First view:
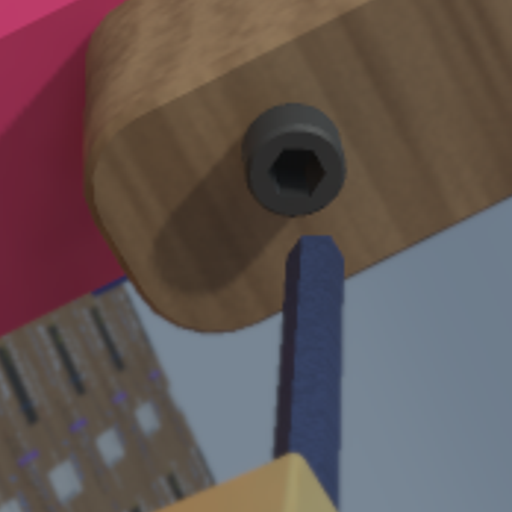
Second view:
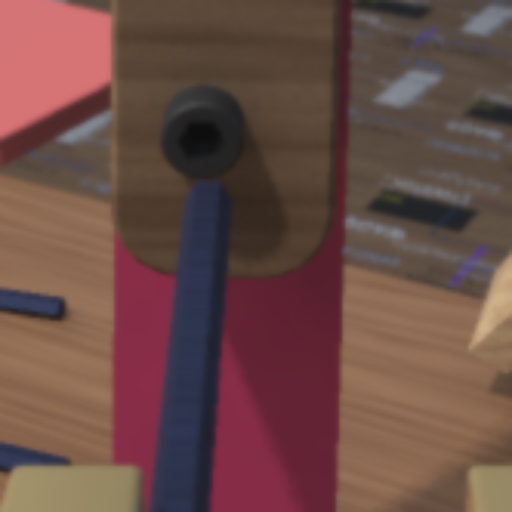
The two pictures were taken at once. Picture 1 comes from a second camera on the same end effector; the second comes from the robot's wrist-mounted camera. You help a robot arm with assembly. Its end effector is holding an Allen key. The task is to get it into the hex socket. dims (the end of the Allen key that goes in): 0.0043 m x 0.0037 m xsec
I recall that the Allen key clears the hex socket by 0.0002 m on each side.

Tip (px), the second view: [208, 198]
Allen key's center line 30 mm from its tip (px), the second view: [187, 431]
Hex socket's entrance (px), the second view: [201, 142]
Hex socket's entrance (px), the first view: [296, 173]
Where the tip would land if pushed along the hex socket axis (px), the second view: [214, 144]
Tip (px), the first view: [315, 255]
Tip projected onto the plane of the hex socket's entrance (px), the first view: [300, 186]
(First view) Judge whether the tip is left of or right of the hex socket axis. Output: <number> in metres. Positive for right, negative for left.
+0.0001
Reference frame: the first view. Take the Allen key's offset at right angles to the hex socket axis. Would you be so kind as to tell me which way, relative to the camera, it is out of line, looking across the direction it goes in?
Away from the camera
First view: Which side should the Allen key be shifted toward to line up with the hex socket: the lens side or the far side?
the lens side
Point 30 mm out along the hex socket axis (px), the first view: [339, 373]
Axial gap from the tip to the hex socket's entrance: 0.0115 m
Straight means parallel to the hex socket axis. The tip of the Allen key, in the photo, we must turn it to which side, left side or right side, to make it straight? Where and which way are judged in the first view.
left
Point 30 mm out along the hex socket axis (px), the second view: [182, 298]
